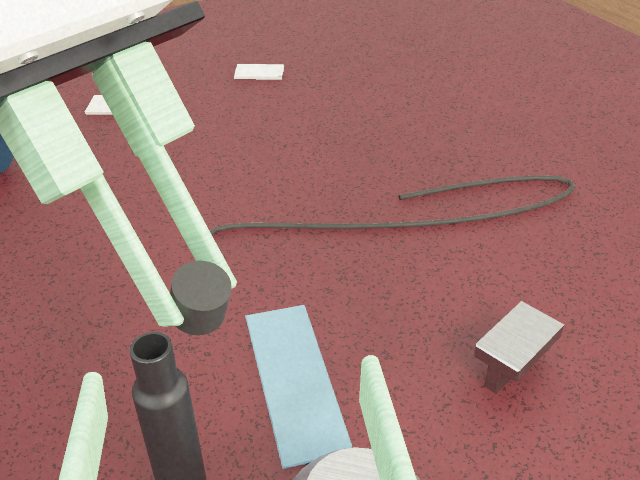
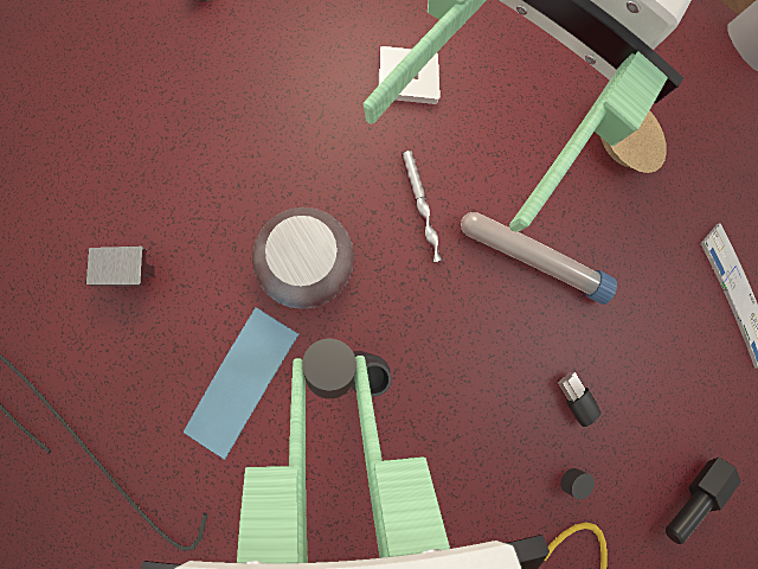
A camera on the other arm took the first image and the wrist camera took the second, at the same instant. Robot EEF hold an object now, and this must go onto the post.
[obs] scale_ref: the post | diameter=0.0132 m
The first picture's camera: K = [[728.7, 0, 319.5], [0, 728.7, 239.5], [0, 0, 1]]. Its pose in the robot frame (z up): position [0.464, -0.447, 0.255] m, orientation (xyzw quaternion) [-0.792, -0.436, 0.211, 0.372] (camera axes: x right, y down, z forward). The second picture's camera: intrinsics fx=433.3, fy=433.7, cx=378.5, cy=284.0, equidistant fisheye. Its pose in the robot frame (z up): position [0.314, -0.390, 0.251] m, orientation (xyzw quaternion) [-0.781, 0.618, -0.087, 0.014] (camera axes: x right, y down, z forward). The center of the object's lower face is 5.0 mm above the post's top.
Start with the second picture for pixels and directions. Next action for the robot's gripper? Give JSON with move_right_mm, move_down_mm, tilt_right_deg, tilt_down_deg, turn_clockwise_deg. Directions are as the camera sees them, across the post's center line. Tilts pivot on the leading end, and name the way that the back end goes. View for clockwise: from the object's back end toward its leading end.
{"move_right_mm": 17.3, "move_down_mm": 2.2, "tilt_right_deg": 1, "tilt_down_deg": 19, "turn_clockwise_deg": 0}
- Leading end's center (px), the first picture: (197, 310)
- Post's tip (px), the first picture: (150, 346)
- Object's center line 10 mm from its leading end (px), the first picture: (200, 294)
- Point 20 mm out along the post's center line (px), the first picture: (140, 300)
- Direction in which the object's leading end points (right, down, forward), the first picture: [-0.23, 0.59, 0.77]
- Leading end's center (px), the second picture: (329, 375)
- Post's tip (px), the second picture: (374, 379)
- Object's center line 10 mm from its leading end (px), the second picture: (329, 368)
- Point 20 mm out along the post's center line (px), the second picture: (381, 384)
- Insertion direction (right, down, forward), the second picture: [-0.12, 0.13, 0.98]
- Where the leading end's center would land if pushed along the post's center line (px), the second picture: (329, 374)
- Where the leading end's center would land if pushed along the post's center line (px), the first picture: (198, 321)
